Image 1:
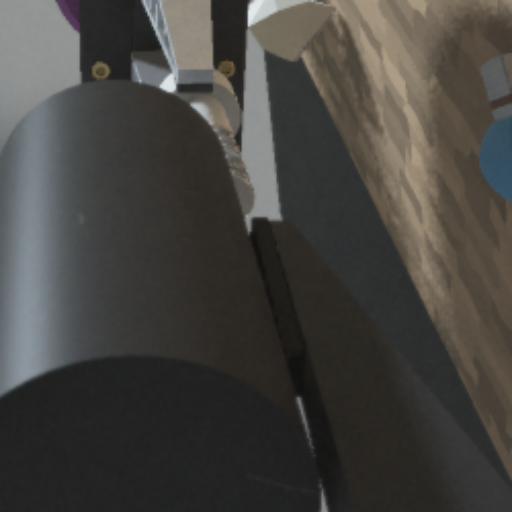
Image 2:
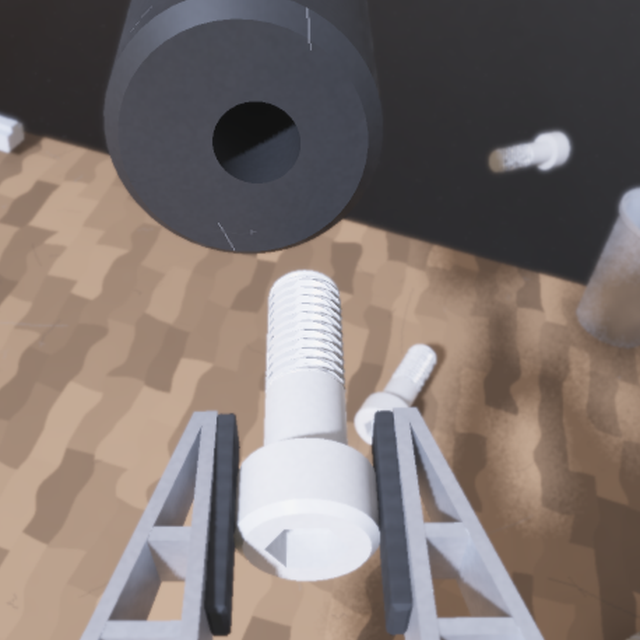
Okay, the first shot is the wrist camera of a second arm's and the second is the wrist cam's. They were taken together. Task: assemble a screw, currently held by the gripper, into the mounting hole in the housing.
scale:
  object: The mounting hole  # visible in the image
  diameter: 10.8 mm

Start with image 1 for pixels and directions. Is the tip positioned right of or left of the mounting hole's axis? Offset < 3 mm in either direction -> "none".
right

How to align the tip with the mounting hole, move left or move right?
left

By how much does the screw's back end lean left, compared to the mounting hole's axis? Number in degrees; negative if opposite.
1
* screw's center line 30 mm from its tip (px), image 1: x=200, y=121
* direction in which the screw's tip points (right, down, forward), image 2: [0.01, -0.79, 0.61]
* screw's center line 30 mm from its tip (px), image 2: x=306, y=474

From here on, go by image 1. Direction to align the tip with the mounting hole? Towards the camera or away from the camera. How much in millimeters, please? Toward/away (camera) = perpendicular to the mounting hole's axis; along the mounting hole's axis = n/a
towards, 8.4 mm
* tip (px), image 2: x=304, y=297
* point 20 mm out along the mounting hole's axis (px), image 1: x=105, y=134
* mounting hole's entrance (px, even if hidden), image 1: x=107, y=191
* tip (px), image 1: x=225, y=200
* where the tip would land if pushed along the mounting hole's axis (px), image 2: x=304, y=265
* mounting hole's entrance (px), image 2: x=256, y=144
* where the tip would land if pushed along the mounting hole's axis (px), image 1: x=230, y=222

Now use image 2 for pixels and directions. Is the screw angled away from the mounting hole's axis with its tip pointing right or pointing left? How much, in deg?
0 degrees
